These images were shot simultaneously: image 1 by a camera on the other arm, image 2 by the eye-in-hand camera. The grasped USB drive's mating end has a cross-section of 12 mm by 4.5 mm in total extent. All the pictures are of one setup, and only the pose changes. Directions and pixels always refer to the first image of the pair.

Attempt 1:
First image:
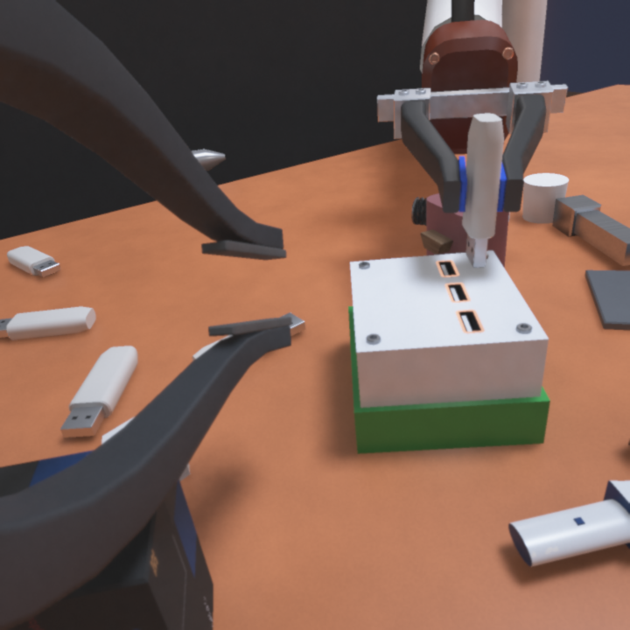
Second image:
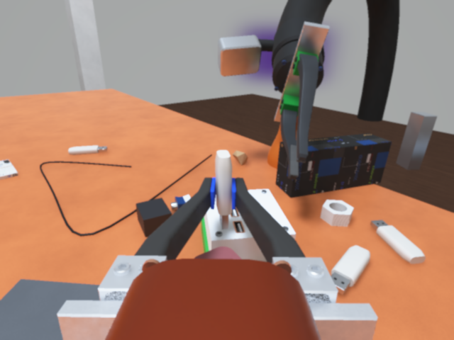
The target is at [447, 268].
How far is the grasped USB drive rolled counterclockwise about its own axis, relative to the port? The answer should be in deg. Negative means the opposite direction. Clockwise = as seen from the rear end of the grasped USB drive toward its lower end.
1
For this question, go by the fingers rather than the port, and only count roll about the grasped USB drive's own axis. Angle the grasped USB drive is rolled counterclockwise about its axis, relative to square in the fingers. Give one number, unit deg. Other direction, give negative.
10
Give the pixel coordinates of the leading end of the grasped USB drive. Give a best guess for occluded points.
[475, 260]
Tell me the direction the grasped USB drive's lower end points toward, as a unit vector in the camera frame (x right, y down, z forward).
[0.08, 0.86, 0.51]

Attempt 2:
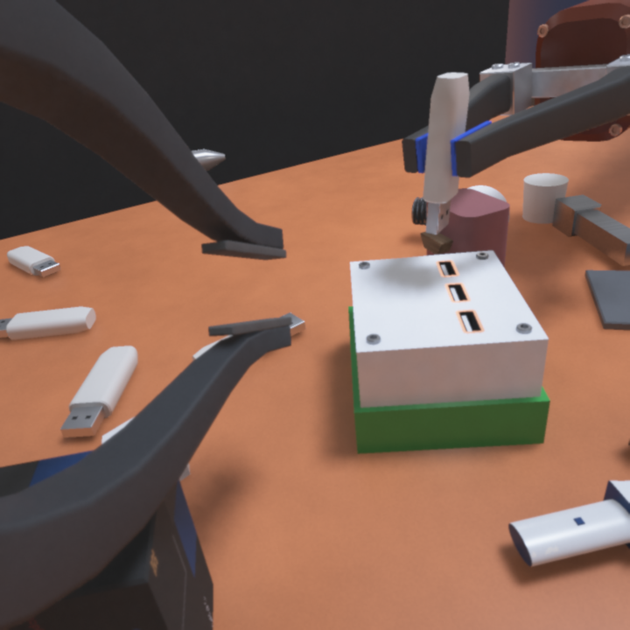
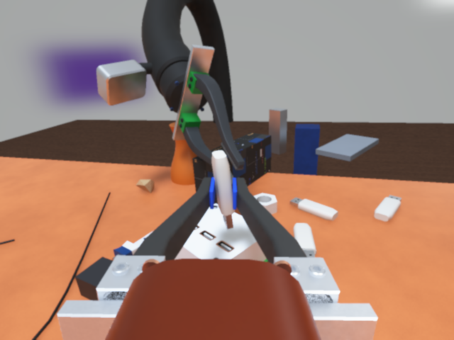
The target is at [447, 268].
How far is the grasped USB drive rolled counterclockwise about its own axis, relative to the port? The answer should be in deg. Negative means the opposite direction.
-30
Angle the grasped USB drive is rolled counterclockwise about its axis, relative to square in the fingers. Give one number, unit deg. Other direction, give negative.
14
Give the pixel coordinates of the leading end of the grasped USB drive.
[437, 228]
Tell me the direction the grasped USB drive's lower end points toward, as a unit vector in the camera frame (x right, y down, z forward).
[0.02, 0.86, 0.51]

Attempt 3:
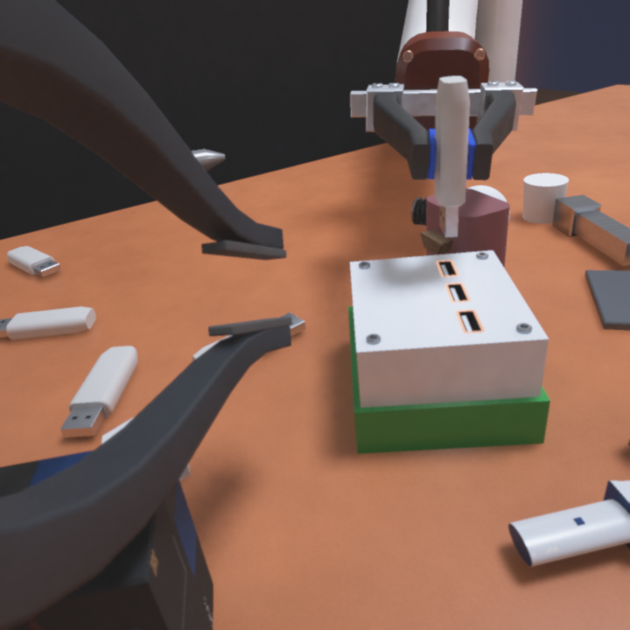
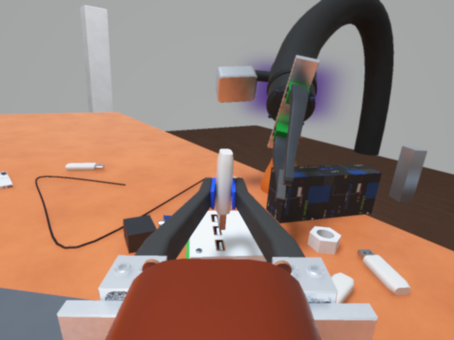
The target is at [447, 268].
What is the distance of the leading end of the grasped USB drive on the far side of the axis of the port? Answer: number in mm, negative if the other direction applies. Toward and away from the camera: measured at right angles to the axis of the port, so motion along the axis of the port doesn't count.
0.0
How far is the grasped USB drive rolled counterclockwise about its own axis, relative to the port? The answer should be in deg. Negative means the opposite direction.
0
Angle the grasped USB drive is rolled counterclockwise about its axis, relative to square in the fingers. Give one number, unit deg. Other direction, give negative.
8
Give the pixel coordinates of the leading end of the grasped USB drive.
[448, 230]
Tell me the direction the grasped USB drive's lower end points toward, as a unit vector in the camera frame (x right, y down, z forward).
[0.10, 0.85, 0.51]
